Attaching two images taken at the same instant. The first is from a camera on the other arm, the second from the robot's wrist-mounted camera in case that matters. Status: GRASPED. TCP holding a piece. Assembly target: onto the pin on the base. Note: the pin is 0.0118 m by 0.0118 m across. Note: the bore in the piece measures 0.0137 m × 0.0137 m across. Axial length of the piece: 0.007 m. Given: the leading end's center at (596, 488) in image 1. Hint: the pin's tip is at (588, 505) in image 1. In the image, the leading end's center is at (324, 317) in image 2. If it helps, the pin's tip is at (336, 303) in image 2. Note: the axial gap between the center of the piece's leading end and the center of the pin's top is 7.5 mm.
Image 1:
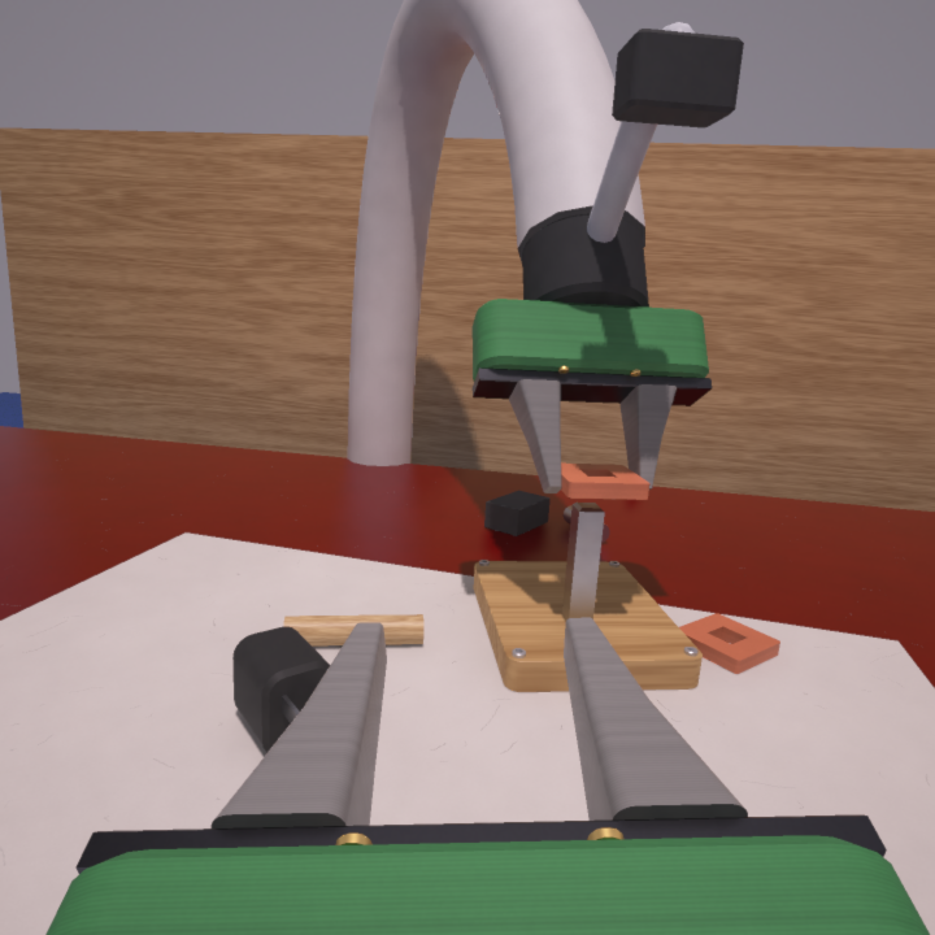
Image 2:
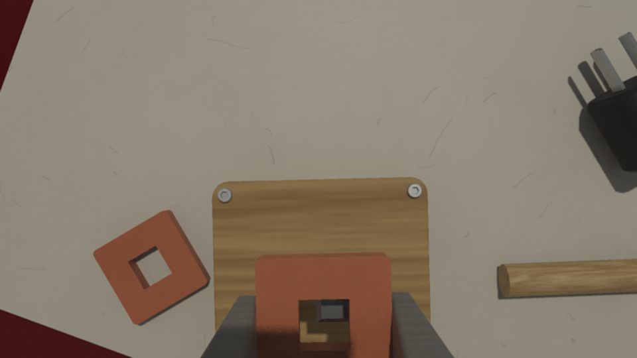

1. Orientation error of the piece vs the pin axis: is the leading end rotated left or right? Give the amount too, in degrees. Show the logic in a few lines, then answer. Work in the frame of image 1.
Leading end at (596, 488)
10 mm back along its center line: (598, 467)
If it were straight, that would be at (598, 467)
The difference has a component of 0.0 px left
At about 2.24 px/mm, that's 0.0 / 2.24 = 0.0 mm
Its back end leans asin(0.0 / 10) = 0° that way
So: 0°

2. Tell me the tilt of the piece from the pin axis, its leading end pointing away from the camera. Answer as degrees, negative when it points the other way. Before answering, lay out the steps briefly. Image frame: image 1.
If it were straight, the piece would be seen about 76° from end-on
It's seen about 76° from end-on
Its back end leans 76 - 76 = 0°
So: 0

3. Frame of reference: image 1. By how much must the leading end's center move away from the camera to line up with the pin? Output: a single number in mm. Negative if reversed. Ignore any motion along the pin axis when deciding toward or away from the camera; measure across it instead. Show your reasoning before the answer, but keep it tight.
Image 1: leading end at (596, 488), pin at (588, 505)
Image 2: leading end at (324, 317), pin at (336, 303)
Let g be the gap along the axis, d the offset away from image 1's camera, and s the offset to the right in image 1
s ≈ 2.7 mm
In image 1 it looks 8.1 mm out along the axis: 0.96 g + 0.27 d = 8.1
In image 2 it looks 3.4 mm out along the axis: 0.24 g + 0.89 d - 0.4 s = 3.4
Solving: g = 7.6 mm, d = 3.0 mm
So: -3.0
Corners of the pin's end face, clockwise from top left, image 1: (576, 502), (594, 502), (600, 508), (581, 507)
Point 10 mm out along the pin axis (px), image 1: (590, 484)
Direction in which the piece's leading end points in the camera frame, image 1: [-0.05, 0.97, 0.23]
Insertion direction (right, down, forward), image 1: [-0.06, 0.97, 0.23]
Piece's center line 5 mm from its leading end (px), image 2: (324, 322)
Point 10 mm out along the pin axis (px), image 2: (337, 312)
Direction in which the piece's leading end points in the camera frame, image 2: [0.00, 0.00, 1.00]
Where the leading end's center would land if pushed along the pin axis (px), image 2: (324, 310)
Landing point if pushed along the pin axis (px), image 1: (594, 504)

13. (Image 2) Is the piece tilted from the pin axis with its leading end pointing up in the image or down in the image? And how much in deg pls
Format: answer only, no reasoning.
0°
